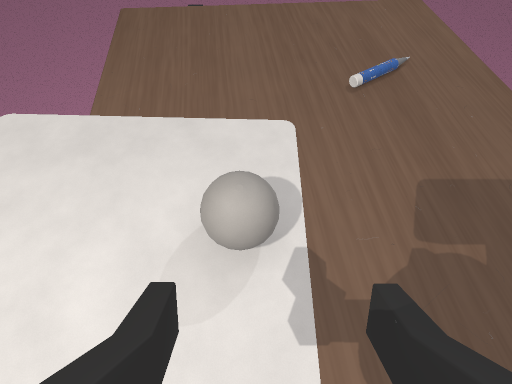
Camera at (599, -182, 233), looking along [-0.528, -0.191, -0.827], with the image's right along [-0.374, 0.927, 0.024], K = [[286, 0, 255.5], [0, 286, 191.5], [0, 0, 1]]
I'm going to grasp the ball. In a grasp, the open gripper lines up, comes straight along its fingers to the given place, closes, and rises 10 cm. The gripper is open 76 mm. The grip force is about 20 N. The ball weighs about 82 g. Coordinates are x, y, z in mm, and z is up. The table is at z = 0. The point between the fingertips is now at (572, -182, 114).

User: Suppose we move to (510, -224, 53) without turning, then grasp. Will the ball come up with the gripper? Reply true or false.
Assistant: false

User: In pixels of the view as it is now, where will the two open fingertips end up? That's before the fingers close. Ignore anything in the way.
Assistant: (187, 219) and (293, 220)

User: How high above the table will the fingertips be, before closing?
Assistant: 53 mm

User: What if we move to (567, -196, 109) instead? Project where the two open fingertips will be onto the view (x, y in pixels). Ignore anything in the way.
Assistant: (156, 285) and (334, 286)

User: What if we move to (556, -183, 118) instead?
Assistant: (193, 267) and (376, 269)

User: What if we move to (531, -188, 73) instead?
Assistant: (218, 252) and (346, 253)
